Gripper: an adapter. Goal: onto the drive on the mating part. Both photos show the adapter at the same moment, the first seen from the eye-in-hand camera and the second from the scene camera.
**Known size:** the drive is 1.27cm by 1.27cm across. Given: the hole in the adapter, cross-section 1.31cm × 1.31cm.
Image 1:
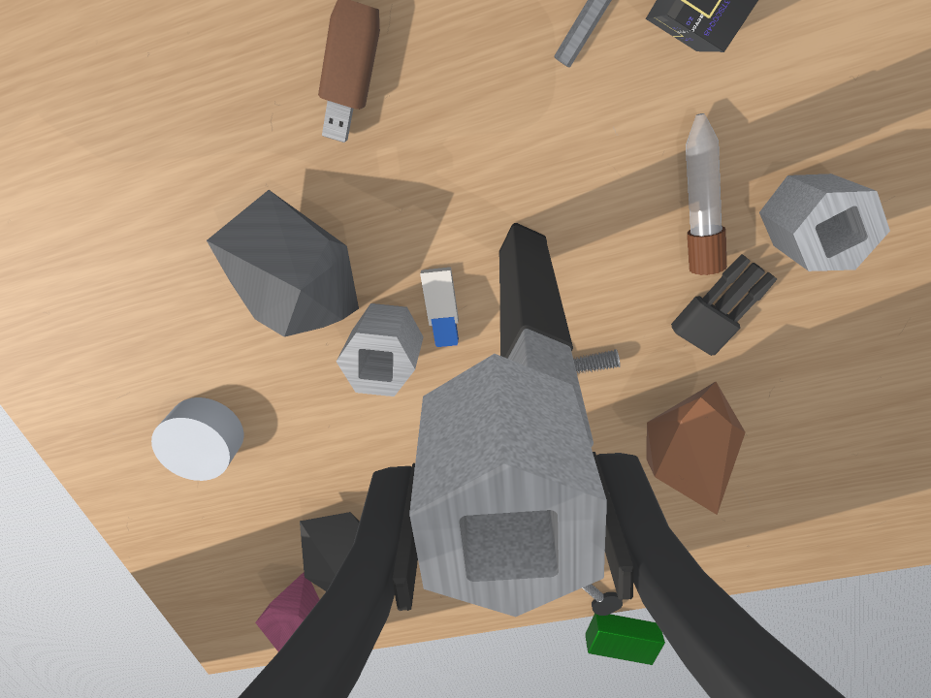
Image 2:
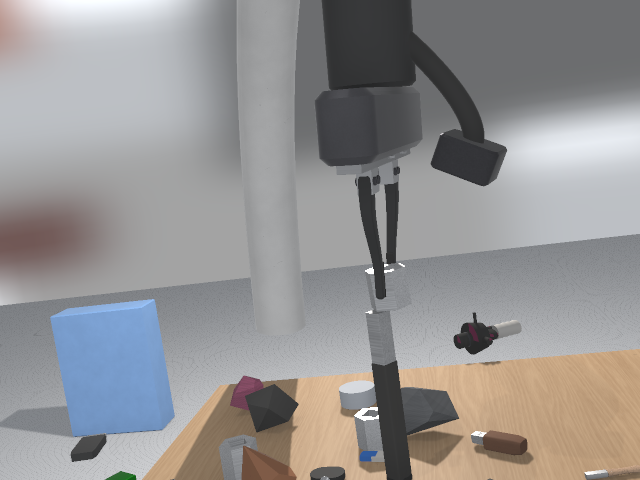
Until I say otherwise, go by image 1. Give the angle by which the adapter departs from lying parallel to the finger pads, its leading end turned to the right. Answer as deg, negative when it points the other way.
-0.5
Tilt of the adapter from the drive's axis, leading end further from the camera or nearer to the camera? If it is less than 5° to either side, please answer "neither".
neither
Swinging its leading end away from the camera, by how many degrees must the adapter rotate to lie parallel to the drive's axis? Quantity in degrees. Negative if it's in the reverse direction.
2.3
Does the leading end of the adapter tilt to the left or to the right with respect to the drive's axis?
left
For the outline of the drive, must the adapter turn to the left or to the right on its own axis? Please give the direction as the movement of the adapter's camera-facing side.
right
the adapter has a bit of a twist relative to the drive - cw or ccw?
ccw
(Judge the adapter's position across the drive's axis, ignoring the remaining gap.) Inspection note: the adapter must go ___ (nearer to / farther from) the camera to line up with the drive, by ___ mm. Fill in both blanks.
Farther from, 8.4 mm
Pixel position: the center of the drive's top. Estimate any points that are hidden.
(548, 454)
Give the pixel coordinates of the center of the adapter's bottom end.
(499, 424)
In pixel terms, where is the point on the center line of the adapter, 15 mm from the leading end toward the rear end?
(504, 482)
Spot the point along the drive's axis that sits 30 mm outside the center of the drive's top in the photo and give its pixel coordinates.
(565, 588)
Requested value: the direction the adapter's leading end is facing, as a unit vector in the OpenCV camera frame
[0.00, -0.48, 0.87]
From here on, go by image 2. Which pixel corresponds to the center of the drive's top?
(377, 311)
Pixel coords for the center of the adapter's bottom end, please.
(391, 305)
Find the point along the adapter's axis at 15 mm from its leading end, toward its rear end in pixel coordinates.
(387, 285)
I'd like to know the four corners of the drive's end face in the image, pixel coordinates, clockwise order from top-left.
(364, 312), (377, 308), (390, 309), (377, 314)
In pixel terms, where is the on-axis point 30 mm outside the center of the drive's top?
(372, 269)
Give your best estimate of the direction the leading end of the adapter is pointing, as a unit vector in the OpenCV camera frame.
[0.19, 0.97, 0.15]
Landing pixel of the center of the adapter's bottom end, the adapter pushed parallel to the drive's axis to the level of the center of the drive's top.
(391, 307)
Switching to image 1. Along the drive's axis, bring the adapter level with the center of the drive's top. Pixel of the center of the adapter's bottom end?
(499, 419)
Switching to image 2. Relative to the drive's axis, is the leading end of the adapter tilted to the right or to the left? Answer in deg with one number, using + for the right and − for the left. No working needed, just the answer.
2.9
